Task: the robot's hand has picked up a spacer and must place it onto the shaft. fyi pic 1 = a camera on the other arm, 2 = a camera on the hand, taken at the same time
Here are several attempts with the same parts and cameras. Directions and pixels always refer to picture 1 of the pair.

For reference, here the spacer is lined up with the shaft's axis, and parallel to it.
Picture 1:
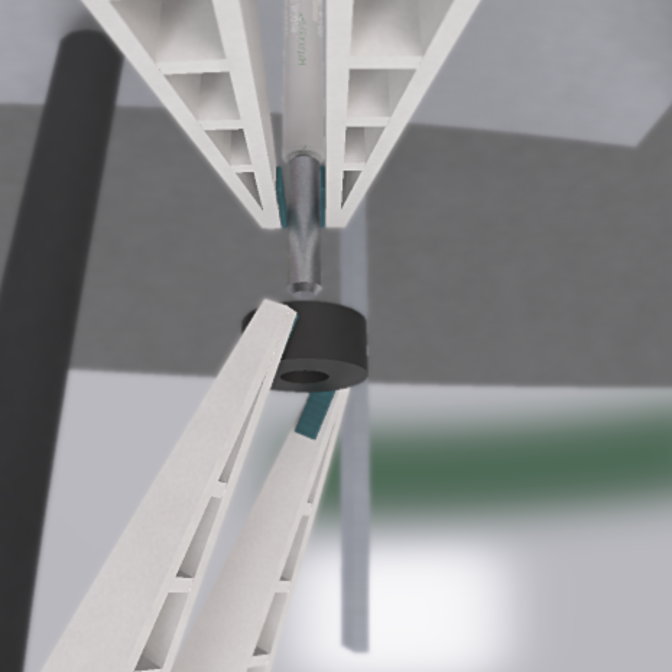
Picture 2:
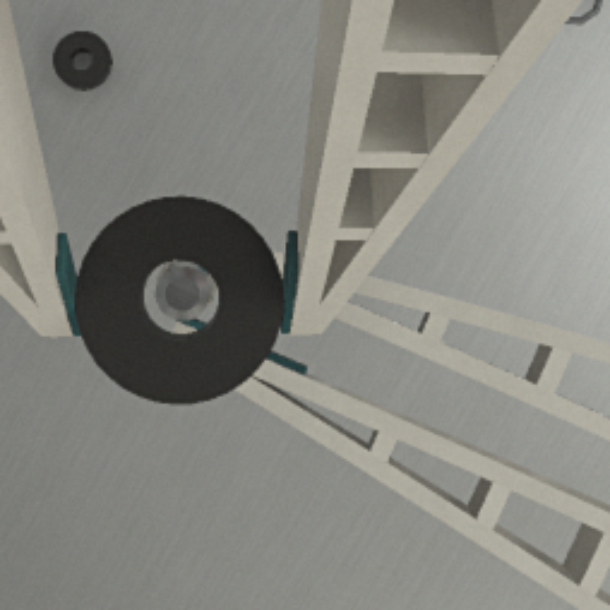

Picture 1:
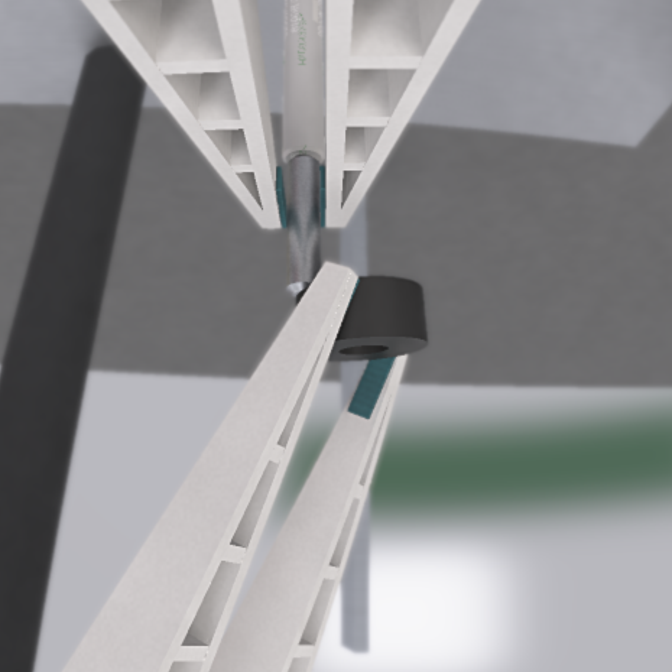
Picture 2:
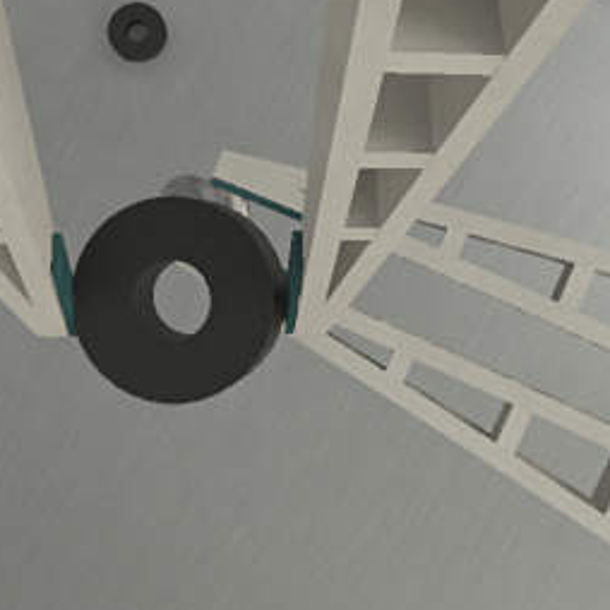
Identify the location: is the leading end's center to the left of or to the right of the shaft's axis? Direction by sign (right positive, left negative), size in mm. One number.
9.4
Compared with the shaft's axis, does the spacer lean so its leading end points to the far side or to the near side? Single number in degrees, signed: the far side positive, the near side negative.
-7
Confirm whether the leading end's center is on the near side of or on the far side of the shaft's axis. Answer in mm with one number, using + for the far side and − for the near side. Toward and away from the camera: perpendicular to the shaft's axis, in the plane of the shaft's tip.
-4.4
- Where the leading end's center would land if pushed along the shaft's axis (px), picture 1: (359, 284)
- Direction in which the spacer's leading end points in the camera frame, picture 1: [-0.06, -0.96, 0.26]

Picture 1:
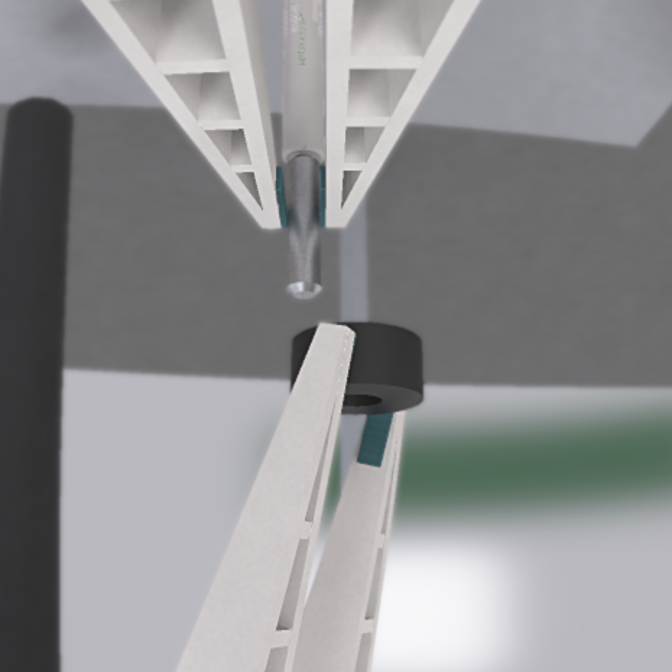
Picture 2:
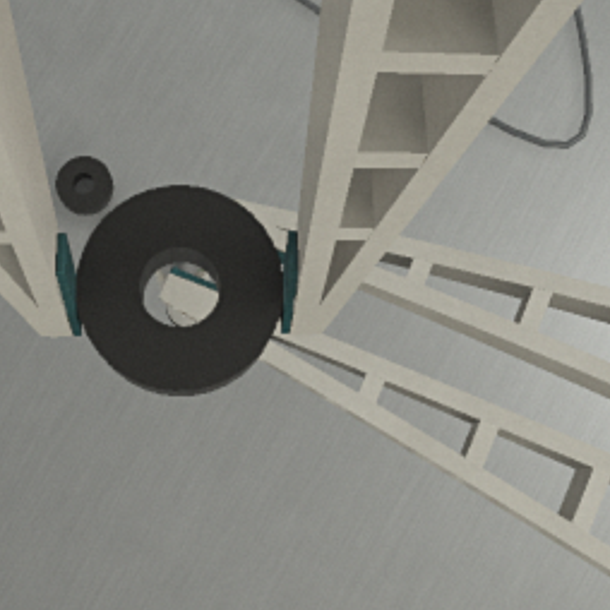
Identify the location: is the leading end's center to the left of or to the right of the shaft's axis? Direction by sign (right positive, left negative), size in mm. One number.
8.8
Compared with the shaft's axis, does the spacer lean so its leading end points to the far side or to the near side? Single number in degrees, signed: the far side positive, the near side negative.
0
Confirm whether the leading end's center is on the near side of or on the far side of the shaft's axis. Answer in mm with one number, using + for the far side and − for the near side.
-4.7
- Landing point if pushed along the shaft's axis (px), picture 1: (355, 283)
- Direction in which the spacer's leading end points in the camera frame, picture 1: [0.02, -0.93, 0.37]

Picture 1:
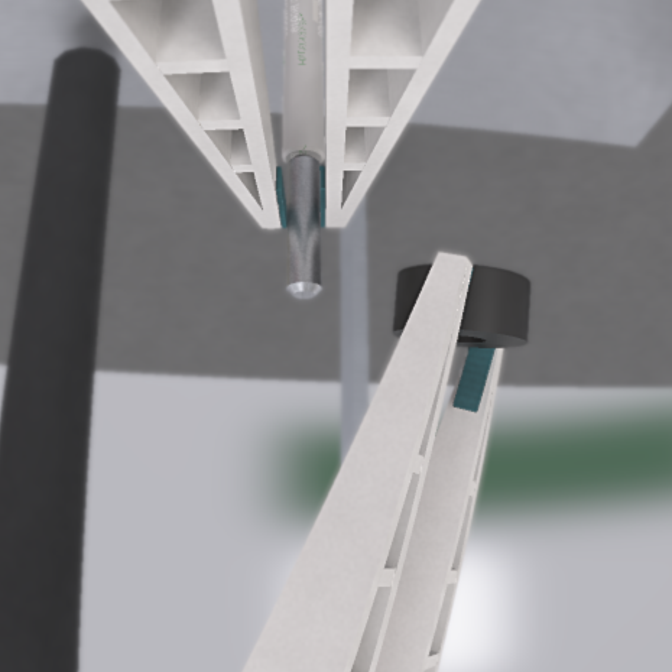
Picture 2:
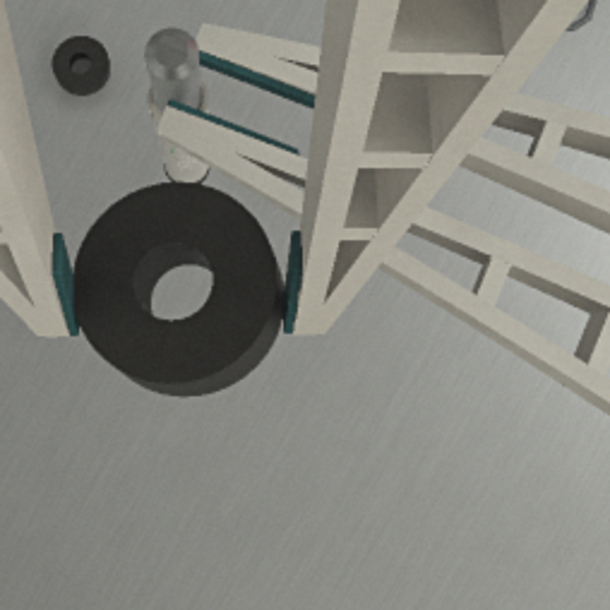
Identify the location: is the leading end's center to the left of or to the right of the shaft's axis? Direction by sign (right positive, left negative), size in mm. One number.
26.7
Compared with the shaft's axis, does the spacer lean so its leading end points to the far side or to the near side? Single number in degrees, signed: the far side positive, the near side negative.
-11
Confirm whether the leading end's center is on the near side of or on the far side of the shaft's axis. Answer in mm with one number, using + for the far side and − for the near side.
-10.8
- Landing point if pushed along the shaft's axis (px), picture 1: (462, 263)
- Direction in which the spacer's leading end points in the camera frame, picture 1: [0.10, -0.98, 0.18]

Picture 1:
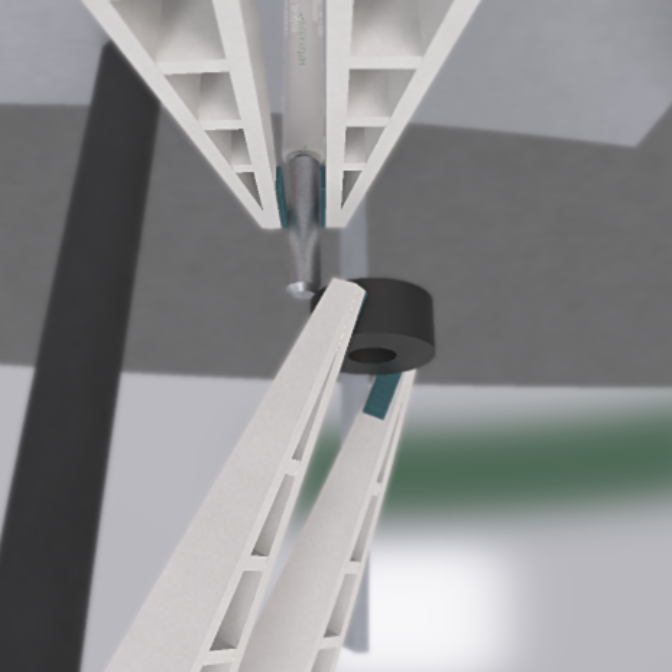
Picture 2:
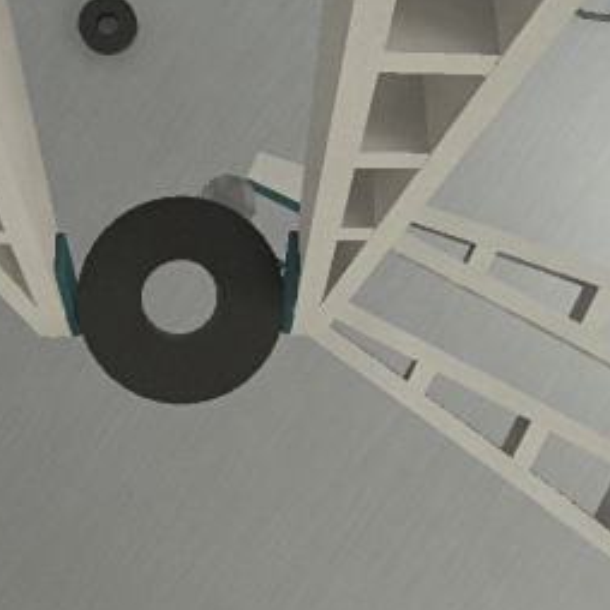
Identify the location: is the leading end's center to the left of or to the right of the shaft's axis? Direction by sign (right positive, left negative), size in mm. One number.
11.7
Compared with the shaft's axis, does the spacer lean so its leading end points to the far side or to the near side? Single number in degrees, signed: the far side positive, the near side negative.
2
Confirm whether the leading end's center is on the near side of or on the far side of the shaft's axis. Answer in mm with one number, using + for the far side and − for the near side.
0.5
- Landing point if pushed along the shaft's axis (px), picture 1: (371, 294)
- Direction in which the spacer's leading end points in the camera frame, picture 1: [0.01, -0.91, 0.41]
